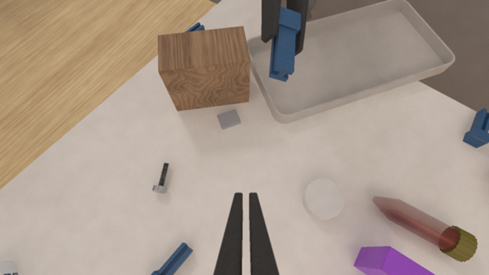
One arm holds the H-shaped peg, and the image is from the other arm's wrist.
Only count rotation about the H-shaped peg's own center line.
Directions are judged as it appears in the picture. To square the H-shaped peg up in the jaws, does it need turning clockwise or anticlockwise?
clockwise

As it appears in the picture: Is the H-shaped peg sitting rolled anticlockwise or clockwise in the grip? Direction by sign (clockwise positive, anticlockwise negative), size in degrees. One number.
-19

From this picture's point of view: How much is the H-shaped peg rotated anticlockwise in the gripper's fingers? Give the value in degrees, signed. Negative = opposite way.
19
